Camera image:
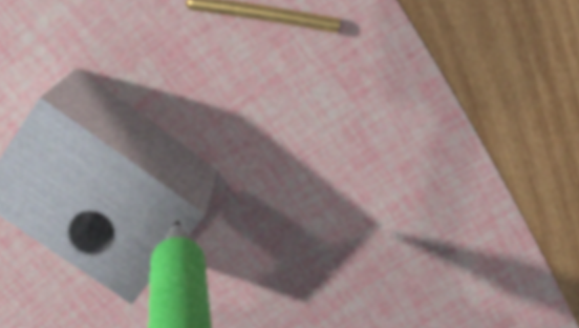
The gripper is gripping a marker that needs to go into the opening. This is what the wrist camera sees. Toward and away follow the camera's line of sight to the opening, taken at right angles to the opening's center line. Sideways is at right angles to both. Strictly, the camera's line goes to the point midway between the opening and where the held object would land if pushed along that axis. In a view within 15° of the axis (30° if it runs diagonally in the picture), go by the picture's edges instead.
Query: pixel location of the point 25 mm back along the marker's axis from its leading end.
(178, 254)
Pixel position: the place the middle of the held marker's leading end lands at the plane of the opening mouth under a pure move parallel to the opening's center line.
(180, 212)
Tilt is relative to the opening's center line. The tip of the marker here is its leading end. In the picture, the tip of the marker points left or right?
left
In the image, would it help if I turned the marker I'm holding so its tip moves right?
Yes
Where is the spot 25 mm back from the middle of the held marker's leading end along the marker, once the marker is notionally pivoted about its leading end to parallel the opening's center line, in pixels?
(166, 255)
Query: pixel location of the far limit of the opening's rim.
(83, 252)
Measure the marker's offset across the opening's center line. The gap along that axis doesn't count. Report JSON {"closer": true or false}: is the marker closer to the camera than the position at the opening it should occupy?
{"closer": true}
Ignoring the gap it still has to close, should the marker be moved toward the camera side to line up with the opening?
No
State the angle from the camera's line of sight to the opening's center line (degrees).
26
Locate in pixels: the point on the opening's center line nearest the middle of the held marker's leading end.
(85, 244)
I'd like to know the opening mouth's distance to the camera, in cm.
27.0 cm
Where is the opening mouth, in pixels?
(91, 233)
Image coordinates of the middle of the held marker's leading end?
(177, 222)
